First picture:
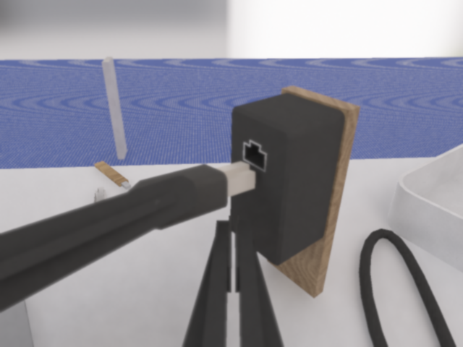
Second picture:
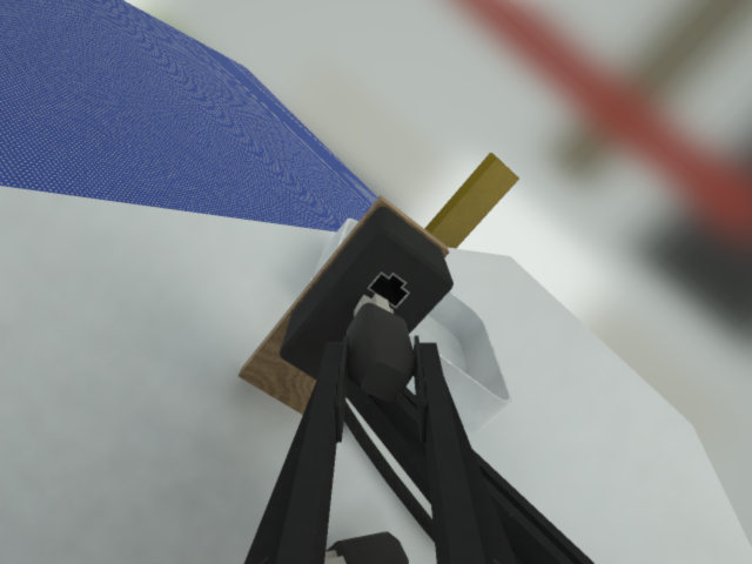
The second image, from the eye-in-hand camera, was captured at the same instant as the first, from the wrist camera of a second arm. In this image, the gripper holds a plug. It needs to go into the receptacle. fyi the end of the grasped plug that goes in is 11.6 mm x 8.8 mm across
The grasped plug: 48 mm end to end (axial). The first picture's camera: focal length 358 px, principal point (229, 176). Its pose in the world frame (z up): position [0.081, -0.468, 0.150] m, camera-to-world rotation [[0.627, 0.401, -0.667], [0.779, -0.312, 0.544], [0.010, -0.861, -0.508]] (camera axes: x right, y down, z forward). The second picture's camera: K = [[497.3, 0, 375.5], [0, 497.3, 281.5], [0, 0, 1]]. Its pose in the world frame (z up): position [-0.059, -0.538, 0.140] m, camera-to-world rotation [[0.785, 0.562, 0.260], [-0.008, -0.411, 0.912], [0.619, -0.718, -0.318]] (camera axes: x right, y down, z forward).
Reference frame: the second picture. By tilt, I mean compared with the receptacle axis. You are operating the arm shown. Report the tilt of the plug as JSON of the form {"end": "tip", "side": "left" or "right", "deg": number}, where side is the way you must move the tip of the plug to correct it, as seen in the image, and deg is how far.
{"end": "tip", "side": "right", "deg": 3}

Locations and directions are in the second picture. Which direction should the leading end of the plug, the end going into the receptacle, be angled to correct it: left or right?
right

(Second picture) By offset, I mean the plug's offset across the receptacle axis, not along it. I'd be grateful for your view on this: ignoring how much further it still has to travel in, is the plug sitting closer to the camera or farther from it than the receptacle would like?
farther

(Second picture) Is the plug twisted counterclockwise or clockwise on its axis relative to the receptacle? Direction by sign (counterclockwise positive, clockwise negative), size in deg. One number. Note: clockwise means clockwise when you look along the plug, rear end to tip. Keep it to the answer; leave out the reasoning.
8

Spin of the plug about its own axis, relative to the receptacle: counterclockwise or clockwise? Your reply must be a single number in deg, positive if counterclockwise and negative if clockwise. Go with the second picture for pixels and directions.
8

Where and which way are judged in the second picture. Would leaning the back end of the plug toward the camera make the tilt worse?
Yes
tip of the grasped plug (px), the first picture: (245, 175)
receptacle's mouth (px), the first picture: (254, 156)
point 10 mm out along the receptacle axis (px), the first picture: (234, 164)
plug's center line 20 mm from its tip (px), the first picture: (204, 188)
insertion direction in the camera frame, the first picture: [0.78, -0.31, 0.54]
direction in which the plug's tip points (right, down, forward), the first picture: [0.78, -0.23, 0.59]
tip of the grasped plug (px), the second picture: (373, 309)
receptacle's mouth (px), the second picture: (388, 290)
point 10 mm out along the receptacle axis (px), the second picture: (389, 303)
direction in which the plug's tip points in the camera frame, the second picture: [-0.07, -0.34, 0.94]
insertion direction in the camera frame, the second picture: [-0.01, -0.41, 0.91]
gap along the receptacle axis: 4 mm
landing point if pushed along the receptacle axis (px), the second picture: (373, 304)
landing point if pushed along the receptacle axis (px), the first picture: (252, 173)
